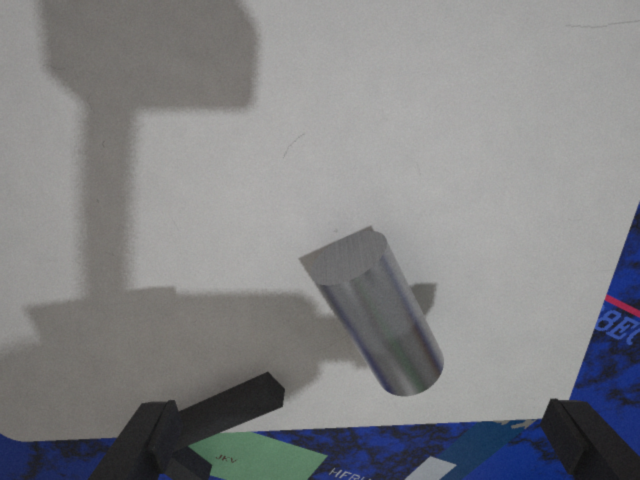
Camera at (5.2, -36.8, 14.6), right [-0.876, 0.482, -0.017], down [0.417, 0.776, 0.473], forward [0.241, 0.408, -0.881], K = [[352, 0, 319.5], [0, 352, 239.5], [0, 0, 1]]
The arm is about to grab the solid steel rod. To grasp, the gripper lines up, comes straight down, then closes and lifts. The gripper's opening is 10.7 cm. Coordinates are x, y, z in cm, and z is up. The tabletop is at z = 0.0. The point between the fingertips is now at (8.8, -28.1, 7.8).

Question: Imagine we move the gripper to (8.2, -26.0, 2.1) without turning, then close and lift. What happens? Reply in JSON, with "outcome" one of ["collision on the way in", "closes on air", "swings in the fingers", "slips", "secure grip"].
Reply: {"outcome": "slips"}

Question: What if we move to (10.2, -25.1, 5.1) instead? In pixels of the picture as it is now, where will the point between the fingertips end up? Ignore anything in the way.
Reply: (355, 403)

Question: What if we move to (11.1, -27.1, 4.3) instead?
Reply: (310, 364)
